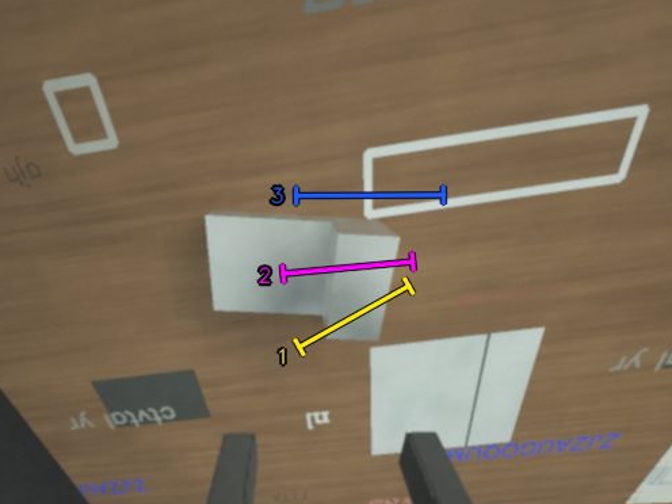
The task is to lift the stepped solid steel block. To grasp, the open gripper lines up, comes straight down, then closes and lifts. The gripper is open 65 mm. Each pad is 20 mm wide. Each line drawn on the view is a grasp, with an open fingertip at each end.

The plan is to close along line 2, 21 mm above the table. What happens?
It's held firmly, and lifts cleanly.
